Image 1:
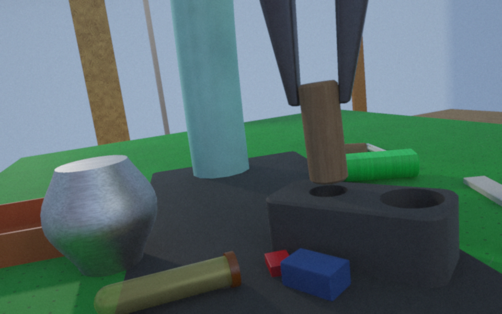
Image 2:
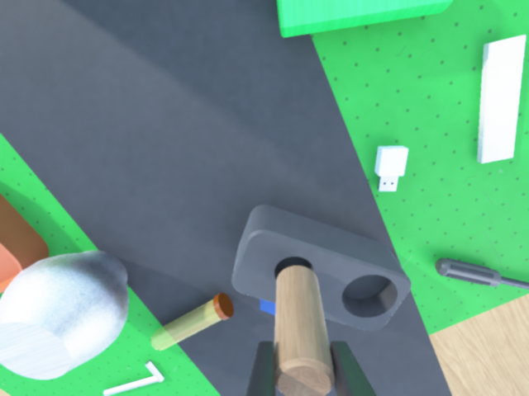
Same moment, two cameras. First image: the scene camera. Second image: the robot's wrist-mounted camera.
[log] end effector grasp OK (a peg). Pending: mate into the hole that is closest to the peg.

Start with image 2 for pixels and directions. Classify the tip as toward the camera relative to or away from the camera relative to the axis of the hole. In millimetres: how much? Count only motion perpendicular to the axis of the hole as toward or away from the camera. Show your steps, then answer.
Image 2: tip at [297, 280], hole at [294, 273]
Image 1: tip at [329, 179], hole at [328, 190]
Let g be the gap along the axis, d the offset away from image 2's camera, and s the offset to the right in image 2
s ≈ 1.2 mm
In image 2 it looks 4.7 mm out along the axis: 0.61 g + 0.79 d = 4.7
In image 1 it looks 7.5 mm out along the axis: 0.95 g - 0.3 d = 7.5
Solving: g = 7.9 mm, d = -0.1 mm
Answer: 0.1 mm toward

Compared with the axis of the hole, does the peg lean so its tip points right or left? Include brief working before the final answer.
Tip at [297, 280]
50 mm back along its center line: [301, 348]
If it were straight, that would be at [305, 349]
The difference has a component of 3.7 px left
At about 2.1 px/mm, that's 3.7 / 2.1 = 1.8 mm
Its back end leans asin(1.8 / 50) = 2° that way, so its tip points right
Answer: Right
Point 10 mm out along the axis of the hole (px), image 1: [327, 177]
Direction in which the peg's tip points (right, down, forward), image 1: [0.15, 0.97, 0.19]
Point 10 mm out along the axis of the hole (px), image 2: [295, 283]
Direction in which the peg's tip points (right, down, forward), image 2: [0.07, -0.38, 0.92]
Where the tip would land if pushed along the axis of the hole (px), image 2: [296, 273]
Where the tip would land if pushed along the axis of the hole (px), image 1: [329, 190]
